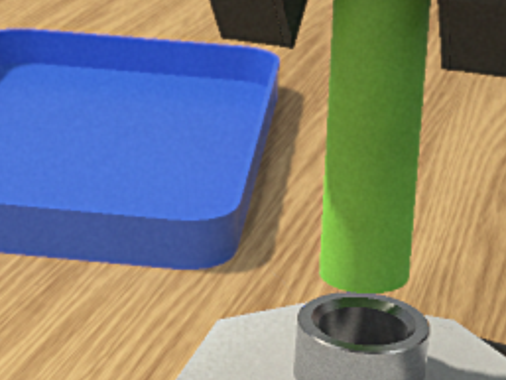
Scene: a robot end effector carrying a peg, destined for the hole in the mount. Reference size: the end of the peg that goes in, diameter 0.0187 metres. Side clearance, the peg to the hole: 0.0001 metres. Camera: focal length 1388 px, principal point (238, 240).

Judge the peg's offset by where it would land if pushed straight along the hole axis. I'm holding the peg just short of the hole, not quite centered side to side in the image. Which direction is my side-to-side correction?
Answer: Rightward.

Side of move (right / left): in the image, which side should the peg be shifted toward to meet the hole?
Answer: Right

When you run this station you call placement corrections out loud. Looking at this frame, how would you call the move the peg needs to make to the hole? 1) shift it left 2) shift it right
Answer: 2

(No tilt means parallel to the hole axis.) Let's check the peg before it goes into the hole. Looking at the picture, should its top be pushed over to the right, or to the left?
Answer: Right

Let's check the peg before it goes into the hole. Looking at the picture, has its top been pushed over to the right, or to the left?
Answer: Left

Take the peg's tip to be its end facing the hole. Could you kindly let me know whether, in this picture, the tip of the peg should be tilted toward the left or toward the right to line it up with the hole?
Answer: The tip should be tilted toward the left.
